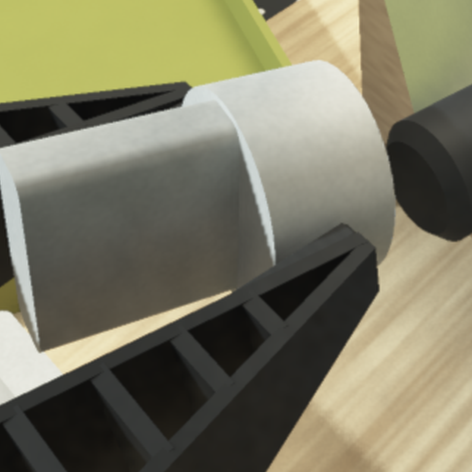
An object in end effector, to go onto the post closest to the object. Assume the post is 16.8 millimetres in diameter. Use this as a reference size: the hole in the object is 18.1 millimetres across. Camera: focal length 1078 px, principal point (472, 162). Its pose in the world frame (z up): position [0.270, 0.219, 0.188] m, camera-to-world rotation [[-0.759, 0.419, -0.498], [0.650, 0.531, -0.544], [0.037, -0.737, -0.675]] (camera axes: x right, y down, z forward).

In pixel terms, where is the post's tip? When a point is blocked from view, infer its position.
(415, 188)
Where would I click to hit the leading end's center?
(340, 165)
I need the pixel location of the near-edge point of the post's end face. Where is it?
(437, 178)
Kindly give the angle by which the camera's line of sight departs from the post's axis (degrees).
63.4
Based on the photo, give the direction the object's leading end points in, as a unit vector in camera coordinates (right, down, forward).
[0.82, -0.25, 0.52]
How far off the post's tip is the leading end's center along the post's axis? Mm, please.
6.3 mm
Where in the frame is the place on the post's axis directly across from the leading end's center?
(374, 211)
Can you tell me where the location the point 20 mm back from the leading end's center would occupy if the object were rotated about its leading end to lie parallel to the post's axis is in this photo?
(195, 240)
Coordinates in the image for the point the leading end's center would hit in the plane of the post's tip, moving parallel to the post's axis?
(382, 144)
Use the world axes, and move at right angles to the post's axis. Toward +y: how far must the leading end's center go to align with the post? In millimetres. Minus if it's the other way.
+6.7
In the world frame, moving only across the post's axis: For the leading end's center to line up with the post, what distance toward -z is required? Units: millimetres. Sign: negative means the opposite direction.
+2.6
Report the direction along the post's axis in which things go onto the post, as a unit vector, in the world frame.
[-1.00, 0.00, 0.00]
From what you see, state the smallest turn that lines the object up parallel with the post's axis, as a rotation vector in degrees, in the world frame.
[0, 8, 7]
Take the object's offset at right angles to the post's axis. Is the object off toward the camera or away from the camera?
away from the camera
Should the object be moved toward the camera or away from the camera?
toward the camera
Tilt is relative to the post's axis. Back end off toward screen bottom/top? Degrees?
Toward screen top, 10.4°
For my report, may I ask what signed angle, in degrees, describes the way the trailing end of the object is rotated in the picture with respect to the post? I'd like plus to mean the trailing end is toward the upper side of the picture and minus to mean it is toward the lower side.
+10.4°
